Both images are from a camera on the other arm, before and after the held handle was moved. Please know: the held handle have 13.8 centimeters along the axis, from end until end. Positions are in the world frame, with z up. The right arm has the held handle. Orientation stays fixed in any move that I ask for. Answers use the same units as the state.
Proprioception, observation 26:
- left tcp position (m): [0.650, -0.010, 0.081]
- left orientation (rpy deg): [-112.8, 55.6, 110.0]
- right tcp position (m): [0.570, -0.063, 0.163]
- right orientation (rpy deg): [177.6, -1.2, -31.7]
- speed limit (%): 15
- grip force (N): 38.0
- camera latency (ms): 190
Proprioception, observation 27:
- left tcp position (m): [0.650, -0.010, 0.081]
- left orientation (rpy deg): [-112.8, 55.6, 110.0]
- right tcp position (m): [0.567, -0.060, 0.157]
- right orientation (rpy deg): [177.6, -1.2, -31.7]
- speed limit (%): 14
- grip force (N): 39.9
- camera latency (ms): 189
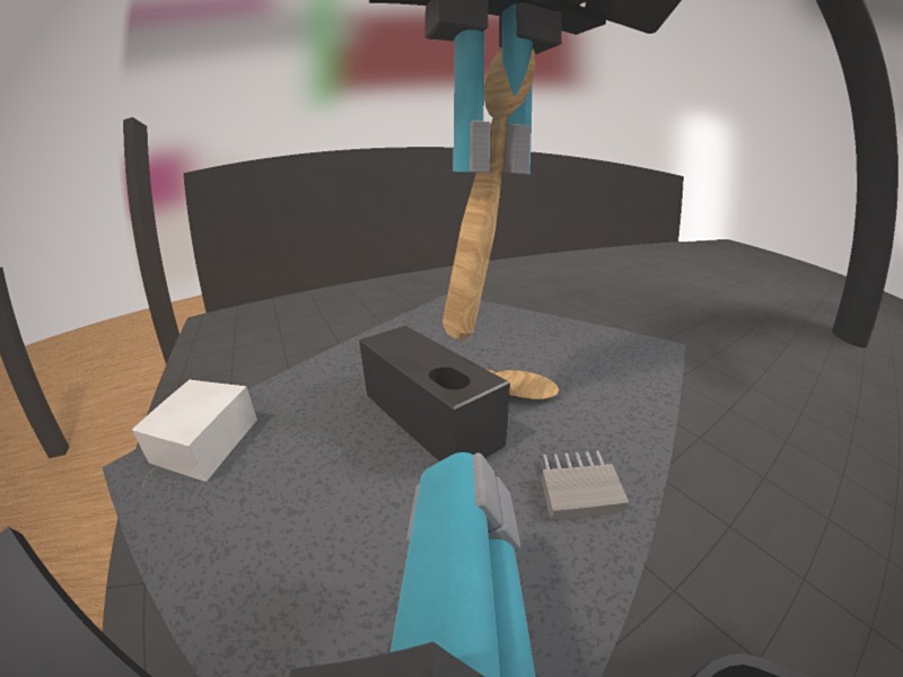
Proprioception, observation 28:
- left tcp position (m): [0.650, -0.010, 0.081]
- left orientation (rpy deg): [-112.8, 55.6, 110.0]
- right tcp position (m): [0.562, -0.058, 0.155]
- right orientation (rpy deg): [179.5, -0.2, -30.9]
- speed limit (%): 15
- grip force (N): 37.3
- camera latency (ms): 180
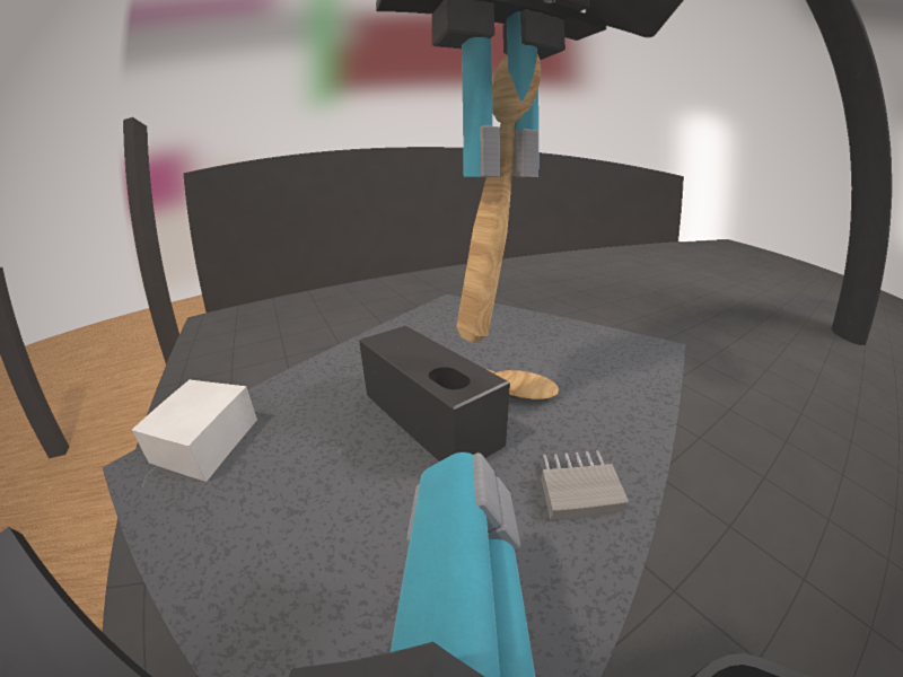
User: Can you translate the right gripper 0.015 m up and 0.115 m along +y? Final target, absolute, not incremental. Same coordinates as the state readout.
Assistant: [0.562, 0.057, 0.170]
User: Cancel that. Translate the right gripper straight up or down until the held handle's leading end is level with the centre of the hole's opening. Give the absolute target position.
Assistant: [0.562, -0.058, 0.142]
